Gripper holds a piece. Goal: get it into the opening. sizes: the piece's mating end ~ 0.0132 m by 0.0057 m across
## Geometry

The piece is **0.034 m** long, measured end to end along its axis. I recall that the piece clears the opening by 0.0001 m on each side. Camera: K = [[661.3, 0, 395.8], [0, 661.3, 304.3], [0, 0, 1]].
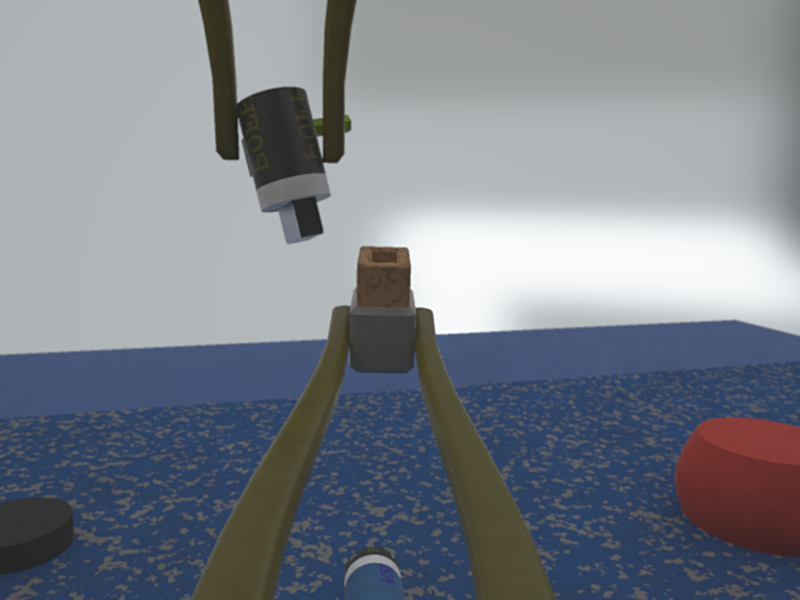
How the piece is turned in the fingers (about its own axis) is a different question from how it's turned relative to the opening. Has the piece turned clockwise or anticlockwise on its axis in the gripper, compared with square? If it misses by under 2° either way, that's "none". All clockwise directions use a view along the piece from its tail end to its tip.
Anticlockwise
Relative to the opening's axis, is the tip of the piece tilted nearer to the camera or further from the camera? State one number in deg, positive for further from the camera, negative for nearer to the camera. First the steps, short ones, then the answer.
If it were straight, the piece would be seen about 78° from end-on
It's seen about 94° from end-on
Its tail end leans 94 - 78 = 16° further from the camera, so its tip points nearer to the camera
=> -16
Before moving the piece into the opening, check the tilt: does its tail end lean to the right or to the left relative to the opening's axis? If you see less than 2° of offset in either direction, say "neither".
Left
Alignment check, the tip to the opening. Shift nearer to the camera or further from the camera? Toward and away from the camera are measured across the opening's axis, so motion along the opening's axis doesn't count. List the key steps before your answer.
Tip at (304, 239), opening at (384, 255)
Gap along the axis ≈ 2.5 mm
Pushed straight in, it lands at (305, 249)
Its miss has a component of 4.4 px further from the camera
Scale that way ≈ 0.94 px/mm
Offset = 4.4 / 0.94 = 4.7 mm
=> Nearer
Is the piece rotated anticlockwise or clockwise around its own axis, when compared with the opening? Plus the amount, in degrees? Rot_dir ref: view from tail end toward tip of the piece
Anticlockwise, 25°
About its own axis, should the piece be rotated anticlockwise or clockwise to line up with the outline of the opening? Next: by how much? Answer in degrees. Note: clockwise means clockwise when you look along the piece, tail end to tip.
Clockwise, 25°
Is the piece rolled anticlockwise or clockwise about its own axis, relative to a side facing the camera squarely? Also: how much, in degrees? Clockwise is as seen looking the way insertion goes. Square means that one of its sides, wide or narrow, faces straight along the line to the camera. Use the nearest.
Anticlockwise, 17°
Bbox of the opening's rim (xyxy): [371, 248, 397, 262]
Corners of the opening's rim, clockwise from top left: (372, 248), (396, 249), (397, 262), (371, 261)
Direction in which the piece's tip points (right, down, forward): [0.23, 0.97, 0.06]
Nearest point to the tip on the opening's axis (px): (384, 244)
